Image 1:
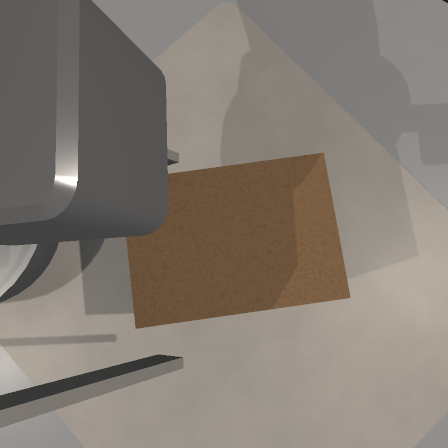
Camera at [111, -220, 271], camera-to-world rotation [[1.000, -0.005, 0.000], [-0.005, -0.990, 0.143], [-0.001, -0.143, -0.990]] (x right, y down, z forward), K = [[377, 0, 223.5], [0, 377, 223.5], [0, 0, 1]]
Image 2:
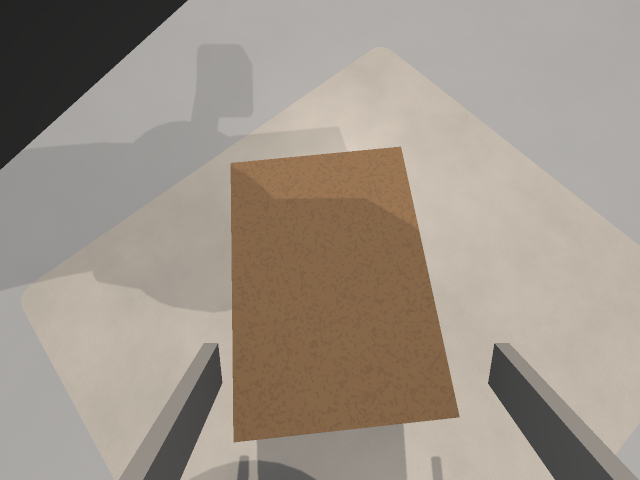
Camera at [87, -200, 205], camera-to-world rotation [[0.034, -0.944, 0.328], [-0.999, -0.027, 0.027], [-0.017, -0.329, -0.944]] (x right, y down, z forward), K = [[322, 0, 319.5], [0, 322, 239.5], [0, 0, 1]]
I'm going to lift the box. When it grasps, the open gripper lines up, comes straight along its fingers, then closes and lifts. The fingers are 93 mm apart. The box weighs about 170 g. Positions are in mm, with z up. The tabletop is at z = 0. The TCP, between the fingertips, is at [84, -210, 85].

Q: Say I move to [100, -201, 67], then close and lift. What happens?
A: It's held firmly, and lifts cleanly.
